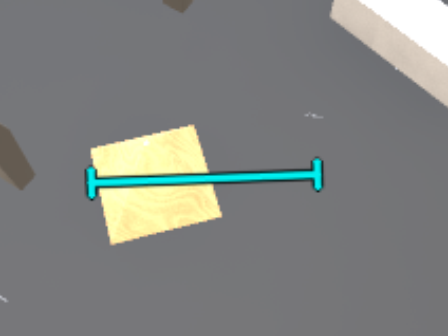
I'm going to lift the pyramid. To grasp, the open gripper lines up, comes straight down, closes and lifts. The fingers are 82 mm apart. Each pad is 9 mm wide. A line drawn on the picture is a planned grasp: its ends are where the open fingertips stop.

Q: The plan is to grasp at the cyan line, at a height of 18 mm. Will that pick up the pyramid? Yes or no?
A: No
